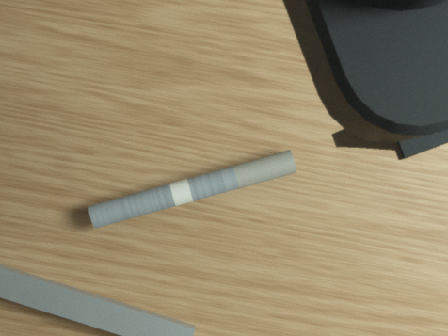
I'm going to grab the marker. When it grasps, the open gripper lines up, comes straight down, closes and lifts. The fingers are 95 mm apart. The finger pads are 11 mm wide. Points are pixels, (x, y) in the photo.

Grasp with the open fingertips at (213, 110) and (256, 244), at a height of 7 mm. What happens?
It's held firmly, and lifts cleanly.
